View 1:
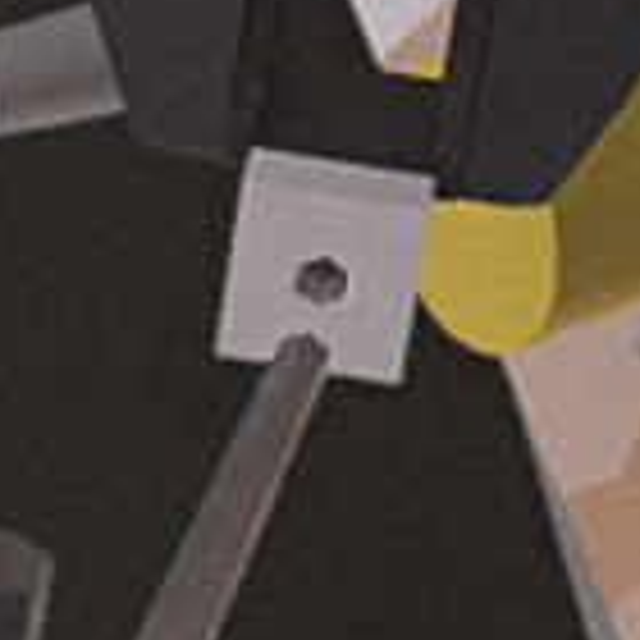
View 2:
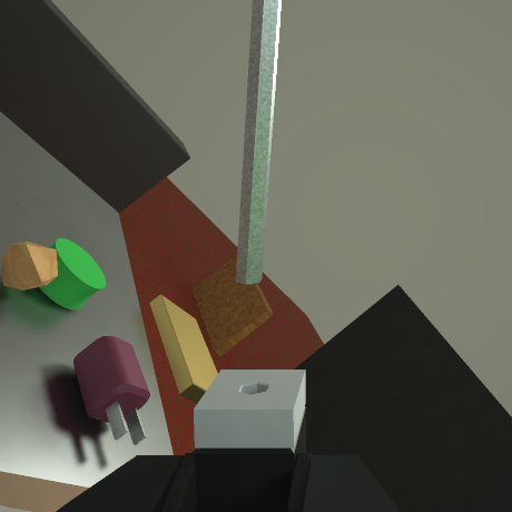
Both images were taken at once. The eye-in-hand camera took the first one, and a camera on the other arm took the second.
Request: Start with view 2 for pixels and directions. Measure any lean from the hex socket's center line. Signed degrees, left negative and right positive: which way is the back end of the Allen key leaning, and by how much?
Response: +5°
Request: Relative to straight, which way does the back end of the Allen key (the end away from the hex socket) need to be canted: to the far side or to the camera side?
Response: Far side
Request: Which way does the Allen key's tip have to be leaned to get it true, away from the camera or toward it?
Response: Toward
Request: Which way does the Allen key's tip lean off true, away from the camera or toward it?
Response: Away
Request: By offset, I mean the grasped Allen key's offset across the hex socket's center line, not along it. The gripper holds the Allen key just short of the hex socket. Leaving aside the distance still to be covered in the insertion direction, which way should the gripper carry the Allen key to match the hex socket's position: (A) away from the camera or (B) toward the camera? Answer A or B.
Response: A
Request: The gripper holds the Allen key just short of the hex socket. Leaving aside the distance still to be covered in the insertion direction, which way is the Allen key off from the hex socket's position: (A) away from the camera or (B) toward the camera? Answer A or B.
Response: B
